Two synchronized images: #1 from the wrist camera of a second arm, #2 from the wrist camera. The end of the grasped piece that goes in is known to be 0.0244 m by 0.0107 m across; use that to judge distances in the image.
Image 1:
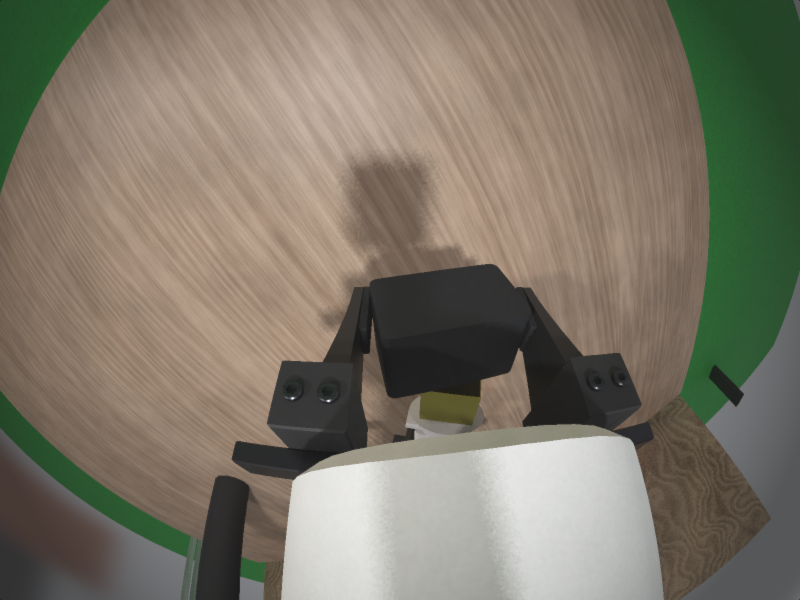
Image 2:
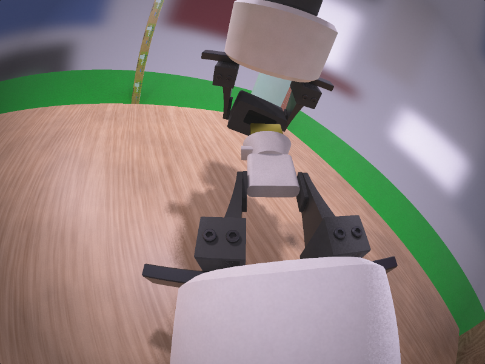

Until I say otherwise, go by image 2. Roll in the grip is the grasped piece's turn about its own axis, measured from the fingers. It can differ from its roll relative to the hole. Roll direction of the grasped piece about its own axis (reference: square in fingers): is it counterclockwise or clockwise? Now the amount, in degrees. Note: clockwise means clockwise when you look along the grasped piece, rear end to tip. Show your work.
Across its tip, its midline runs from (250, 128) to (278, 129)
Square in the fingers, that would run from (250, 128) to (278, 129)
So it's rolled about 0°
Answer: 0°
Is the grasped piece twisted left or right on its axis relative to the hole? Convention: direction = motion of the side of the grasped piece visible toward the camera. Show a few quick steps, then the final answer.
Across its tip, its midline runs from (250, 128) to (278, 129)
Matched to the hole, that would run from (252, 123) to (277, 134)
So it's rolled about 24° left
Answer: Left
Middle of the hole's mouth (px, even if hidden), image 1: (447, 362)
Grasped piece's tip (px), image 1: (452, 383)
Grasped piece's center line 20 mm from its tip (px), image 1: (447, 409)
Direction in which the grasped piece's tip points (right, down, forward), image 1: [-0.02, -0.78, -0.63]
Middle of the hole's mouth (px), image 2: (260, 121)
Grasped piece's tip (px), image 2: (264, 129)
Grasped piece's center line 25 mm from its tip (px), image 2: (267, 146)
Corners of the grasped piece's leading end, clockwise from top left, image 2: (251, 123), (279, 124), (278, 134), (250, 133)
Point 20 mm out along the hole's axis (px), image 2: (261, 133)
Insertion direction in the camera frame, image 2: [0.02, -0.72, 0.70]
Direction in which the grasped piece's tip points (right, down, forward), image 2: [0.02, -0.72, 0.70]
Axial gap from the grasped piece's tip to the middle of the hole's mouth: 13.1 mm
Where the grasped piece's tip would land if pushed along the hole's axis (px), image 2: (263, 121)
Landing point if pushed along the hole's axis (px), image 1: (455, 363)
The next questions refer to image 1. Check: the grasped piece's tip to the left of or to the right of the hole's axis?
Right
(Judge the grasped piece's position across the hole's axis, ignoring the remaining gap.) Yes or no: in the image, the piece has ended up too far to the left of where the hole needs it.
No
